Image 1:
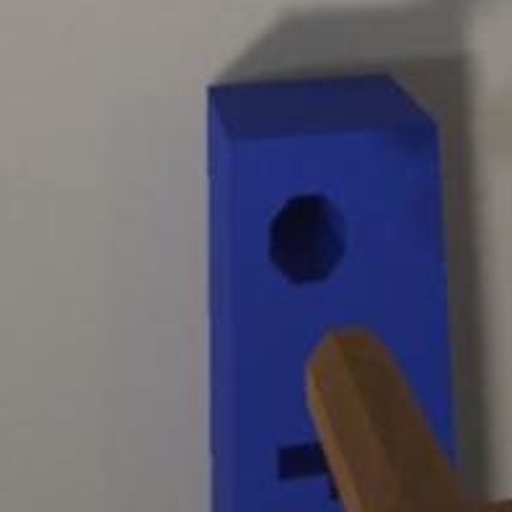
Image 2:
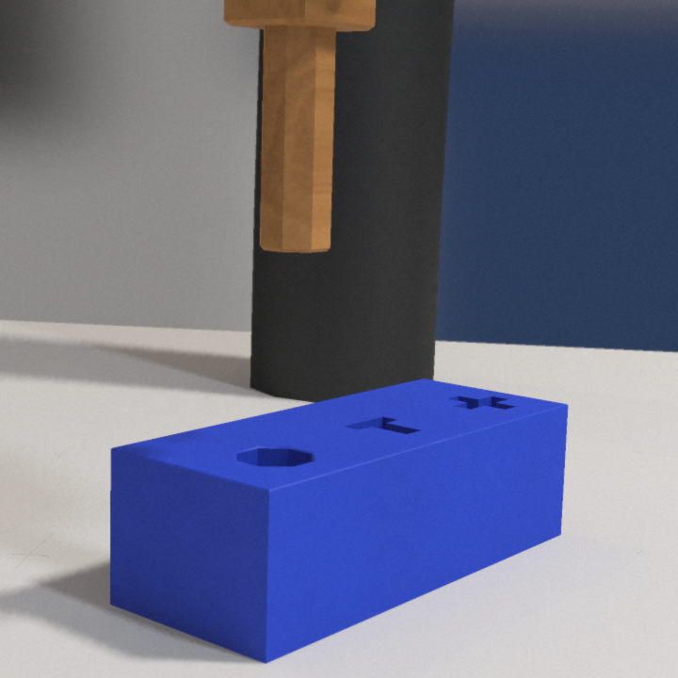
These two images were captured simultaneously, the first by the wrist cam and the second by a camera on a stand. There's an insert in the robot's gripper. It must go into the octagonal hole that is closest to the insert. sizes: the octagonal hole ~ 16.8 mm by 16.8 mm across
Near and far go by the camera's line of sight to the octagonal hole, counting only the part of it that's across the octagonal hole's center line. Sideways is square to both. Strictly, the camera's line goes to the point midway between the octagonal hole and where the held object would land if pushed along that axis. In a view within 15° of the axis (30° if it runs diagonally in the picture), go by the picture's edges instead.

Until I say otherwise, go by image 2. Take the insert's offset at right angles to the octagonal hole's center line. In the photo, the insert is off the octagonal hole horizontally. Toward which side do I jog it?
The left side

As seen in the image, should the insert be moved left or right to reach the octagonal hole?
Left

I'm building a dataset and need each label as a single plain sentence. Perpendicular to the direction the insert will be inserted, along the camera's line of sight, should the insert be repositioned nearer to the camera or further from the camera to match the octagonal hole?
It should be repositioned further from the camera.

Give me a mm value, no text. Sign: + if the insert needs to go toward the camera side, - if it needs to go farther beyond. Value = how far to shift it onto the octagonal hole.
-2.8

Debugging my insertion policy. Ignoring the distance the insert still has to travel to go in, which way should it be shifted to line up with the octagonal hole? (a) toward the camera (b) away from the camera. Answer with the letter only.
b
